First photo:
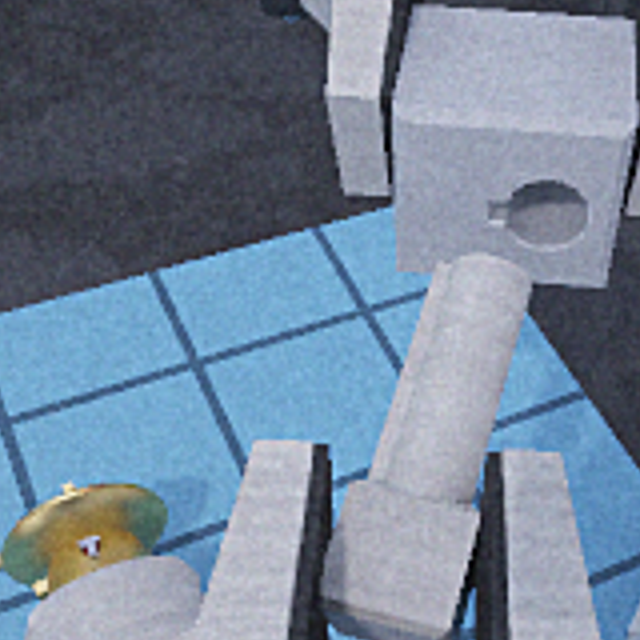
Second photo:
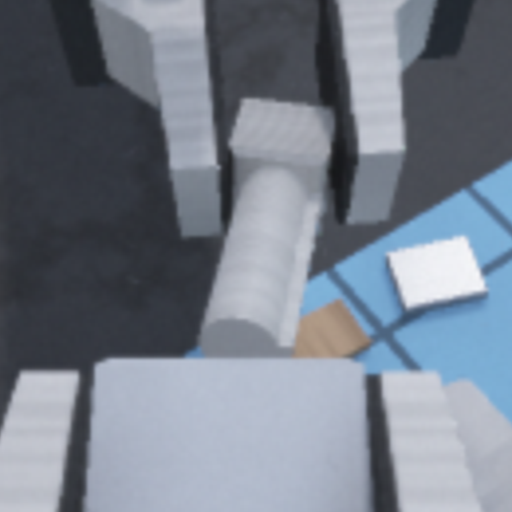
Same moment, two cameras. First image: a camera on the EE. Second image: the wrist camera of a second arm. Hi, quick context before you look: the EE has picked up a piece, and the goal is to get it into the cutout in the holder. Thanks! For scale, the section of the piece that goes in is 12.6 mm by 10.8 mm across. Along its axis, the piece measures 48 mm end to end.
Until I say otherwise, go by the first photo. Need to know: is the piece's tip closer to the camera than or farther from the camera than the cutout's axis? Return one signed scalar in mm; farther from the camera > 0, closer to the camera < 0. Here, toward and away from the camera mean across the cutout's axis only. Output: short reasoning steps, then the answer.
The first photo: leading end at (491, 278), cutout at (546, 217)
The second photo: leading end at (238, 346), cutout at (187, 406)
Let g be the gap along the axis, d the offset away from the first photo's camera, and s the offset to the right in the first photo
s ≈ -6.6 mm
In the first photo it looks 8.0 mm out along the axis: 0.64 g + 0.77 d + 0.03 s = 8.0
In the second photo it looks 8.1 mm out along the axis: 0.91 g - 0.42 d - 0.01 s = 8.1
Solving: g = 9.9 mm, d = 2.4 mm
Final answer: 2.4
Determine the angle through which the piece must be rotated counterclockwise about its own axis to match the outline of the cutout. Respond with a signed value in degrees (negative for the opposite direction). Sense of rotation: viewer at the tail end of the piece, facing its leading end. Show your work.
Across its leading end, its midline runs from (444, 268) to (538, 289)
Matched to the cutout, that would run from (444, 268) to (538, 289)
So it's rolled about 0°
Final answer: 0
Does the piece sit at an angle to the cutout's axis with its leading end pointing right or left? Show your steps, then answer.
Leading end at (491, 278)
30 mm back along its center line: (428, 489)
If it were straight, that would be at (473, 463)
The difference has a component of 46.0 px left
At about 8.67 px/mm, that's 46.0 / 8.67 = 5.3 mm
Its tail end leans asin(5.3 / 30) = 10° that way, so its leading end points right
Final answer: Right
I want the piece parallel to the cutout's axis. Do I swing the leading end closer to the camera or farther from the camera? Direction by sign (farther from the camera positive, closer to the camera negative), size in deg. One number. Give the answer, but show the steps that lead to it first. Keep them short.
If it were straight, the piece would be seen about 43° from end-on
It's seen about 59° from end-on
Its tail end leans 59 - 43 = 16° farther from the camera, so its leading end points closer to the camera
Final answer: 16
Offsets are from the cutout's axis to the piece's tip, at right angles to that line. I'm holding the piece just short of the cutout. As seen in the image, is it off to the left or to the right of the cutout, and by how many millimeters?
To the left, 6.6 mm
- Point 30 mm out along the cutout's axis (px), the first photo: (537, 386)
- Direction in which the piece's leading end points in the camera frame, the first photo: [0.27, -0.89, 0.36]
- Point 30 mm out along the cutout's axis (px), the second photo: (191, 211)
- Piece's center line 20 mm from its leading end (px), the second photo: (262, 249)
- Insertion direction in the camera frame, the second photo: [0.00, 0.89, -0.46]
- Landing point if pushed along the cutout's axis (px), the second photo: (238, 414)
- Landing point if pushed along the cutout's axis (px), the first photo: (496, 228)
